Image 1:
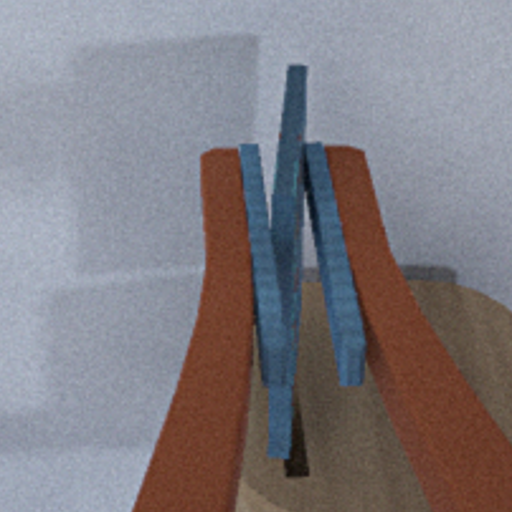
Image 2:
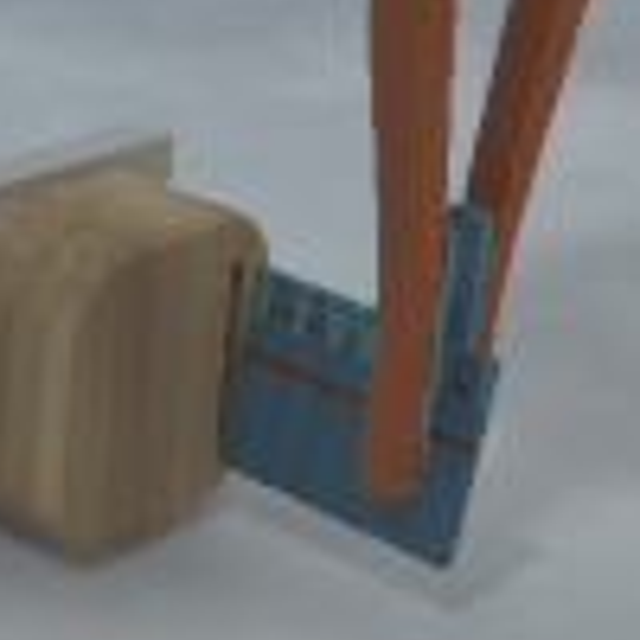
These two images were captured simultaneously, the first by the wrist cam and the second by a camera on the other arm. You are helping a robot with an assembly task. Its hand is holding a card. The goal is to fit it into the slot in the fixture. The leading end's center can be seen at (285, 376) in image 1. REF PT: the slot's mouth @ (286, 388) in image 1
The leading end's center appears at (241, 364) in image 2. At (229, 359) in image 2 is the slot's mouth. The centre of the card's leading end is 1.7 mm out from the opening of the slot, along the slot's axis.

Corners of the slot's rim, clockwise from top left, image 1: (265, 311), (286, 311), (310, 477), (285, 477)
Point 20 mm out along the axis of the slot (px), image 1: (289, 241)
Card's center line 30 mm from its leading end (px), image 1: (290, 141)
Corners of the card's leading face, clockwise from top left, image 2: (256, 267), (267, 265), (226, 458), (215, 461)
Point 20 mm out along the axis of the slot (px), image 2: (370, 415)
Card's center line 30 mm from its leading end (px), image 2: (457, 459)
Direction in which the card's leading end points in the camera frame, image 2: [-0.73, -0.28, 0.63]
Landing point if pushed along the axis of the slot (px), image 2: (230, 359)
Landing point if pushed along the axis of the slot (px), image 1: (285, 388)
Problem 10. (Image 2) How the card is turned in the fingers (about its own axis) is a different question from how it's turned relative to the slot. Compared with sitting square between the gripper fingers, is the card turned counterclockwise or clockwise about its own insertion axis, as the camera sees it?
Clockwise
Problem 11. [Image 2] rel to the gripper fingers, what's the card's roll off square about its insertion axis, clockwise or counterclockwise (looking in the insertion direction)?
clockwise
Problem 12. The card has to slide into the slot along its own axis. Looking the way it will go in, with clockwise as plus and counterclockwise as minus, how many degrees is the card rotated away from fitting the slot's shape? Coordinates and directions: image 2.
+9.1°
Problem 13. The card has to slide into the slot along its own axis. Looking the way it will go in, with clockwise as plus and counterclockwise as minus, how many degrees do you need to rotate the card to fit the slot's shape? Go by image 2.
-9.1°
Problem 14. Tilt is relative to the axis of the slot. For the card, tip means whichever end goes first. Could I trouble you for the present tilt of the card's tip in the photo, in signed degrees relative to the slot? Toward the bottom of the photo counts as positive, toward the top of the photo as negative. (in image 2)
-1.8°
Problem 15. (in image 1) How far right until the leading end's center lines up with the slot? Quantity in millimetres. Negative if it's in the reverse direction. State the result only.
0.1
